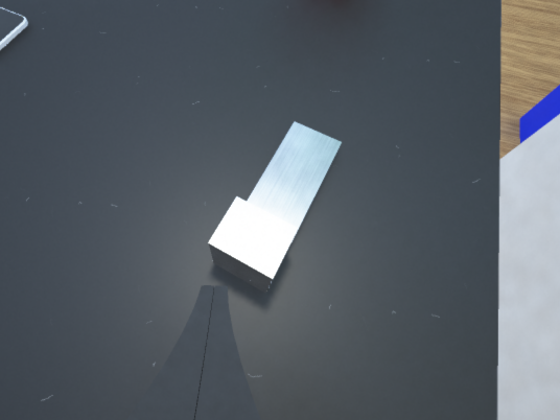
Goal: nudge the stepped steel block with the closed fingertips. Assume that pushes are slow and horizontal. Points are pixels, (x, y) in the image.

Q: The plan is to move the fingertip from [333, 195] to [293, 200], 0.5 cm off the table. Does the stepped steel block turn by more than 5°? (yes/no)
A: yes
